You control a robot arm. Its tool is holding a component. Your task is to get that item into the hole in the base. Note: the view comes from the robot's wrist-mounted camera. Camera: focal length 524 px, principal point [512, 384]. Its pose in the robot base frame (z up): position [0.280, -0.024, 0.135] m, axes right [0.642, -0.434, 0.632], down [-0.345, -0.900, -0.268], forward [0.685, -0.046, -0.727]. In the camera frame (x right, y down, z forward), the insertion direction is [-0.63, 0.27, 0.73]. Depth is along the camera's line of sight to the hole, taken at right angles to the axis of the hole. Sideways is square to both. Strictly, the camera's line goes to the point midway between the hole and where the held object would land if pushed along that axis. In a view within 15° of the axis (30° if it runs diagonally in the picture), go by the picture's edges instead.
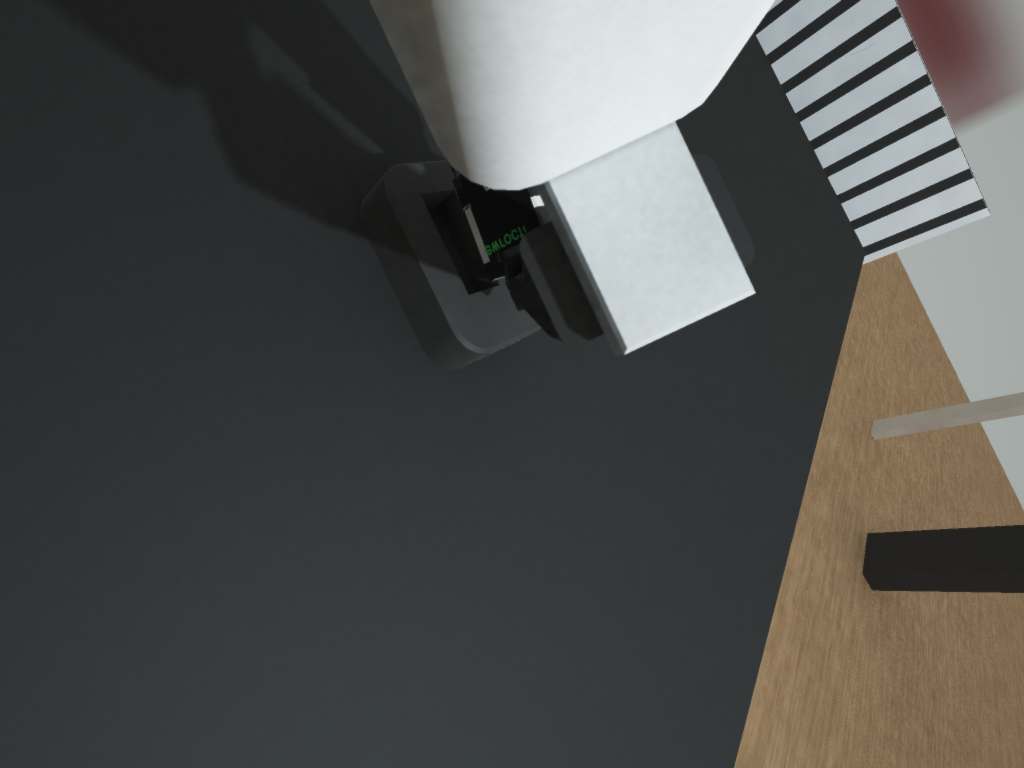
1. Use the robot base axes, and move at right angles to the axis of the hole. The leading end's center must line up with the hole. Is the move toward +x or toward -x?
-x
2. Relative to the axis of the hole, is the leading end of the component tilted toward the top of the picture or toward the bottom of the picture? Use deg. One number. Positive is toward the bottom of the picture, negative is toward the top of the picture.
-5
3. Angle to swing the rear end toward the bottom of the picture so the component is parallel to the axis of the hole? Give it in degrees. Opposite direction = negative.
-5
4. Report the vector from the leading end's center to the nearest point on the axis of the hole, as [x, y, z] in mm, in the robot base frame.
[-1.2, 1.4, 0.0]
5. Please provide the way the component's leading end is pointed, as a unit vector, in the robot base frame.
[0.02, 0.09, -1.00]
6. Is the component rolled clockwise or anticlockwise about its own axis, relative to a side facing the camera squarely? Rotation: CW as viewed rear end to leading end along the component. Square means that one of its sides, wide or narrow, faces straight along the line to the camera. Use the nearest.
clockwise
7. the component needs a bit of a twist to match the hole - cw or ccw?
ccw
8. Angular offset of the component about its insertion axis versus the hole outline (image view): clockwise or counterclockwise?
clockwise
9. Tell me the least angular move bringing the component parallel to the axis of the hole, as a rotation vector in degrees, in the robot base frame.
[-5, 1, 0]
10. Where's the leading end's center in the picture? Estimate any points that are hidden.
[483, 230]
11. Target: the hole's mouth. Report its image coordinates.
[461, 240]
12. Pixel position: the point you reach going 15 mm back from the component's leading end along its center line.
[517, 209]
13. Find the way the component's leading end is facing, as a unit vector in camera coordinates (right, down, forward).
[-0.66, 0.18, 0.73]
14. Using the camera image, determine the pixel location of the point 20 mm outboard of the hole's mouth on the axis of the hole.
[501, 208]
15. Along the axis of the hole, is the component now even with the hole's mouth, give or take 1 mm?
no
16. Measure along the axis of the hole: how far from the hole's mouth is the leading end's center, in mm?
9.4 mm
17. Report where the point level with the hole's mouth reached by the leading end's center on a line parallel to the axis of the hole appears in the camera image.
[466, 244]
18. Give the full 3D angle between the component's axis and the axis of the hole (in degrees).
5
